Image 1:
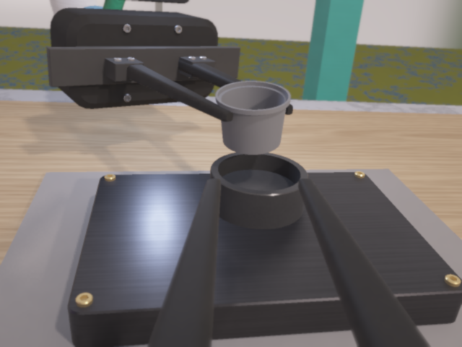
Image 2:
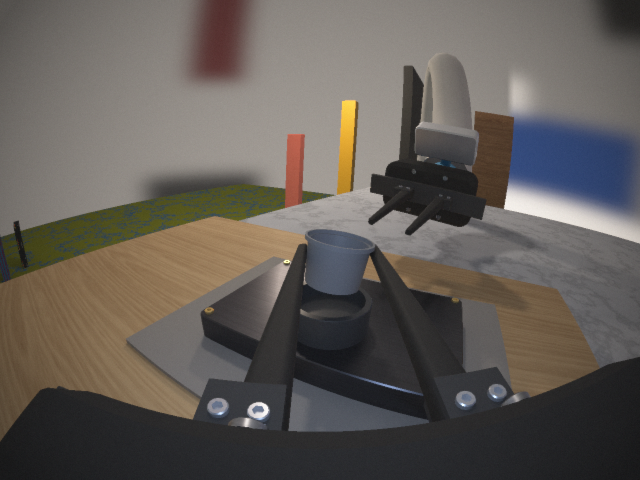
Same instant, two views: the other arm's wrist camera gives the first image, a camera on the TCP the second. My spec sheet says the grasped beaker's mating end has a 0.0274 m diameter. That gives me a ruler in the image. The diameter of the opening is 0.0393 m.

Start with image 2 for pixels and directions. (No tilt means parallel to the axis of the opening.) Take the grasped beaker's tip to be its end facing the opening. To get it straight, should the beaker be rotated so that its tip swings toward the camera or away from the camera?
Away from the camera
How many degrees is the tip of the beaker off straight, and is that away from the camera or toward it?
4°, toward the camera
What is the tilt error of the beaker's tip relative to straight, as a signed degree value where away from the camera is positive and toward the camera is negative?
-4°
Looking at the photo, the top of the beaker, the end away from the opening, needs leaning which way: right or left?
left
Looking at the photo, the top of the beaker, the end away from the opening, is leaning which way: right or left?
right
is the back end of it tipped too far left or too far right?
right
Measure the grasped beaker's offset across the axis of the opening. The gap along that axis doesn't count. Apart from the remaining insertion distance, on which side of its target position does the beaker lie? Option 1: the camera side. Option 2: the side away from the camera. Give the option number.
1
